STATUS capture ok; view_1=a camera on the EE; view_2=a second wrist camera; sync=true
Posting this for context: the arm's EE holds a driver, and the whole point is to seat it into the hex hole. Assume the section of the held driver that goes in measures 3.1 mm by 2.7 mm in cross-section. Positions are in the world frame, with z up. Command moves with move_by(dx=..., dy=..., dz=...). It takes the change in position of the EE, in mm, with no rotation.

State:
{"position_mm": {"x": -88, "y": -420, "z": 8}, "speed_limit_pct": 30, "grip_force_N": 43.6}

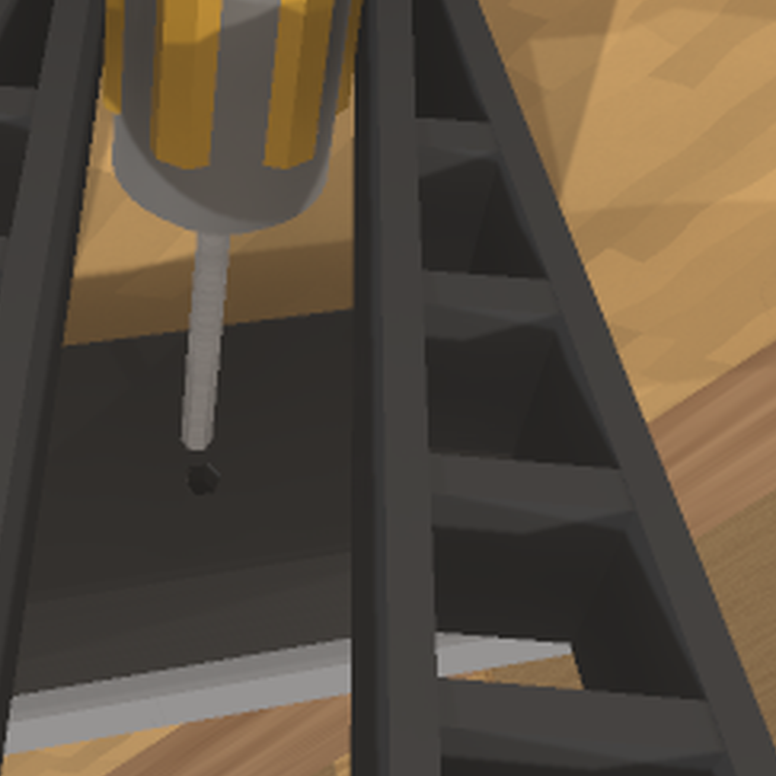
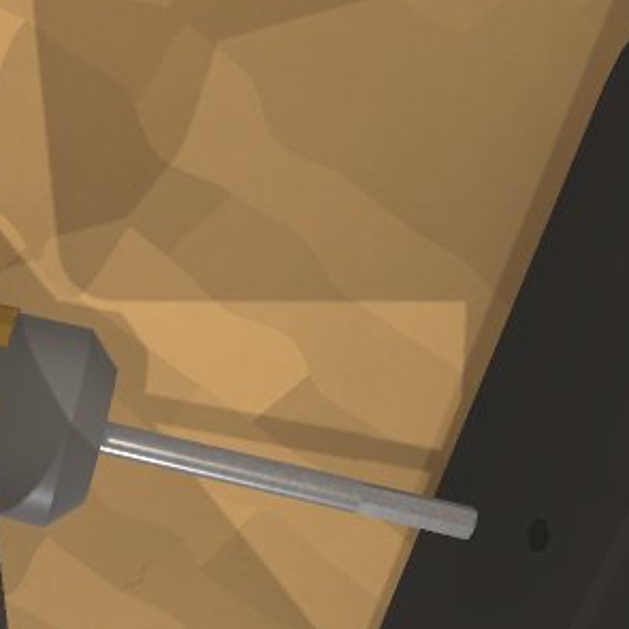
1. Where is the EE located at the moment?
{"x": -88, "y": -420, "z": 8}

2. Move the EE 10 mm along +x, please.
move_by(dx=10, dy=0, dz=0)
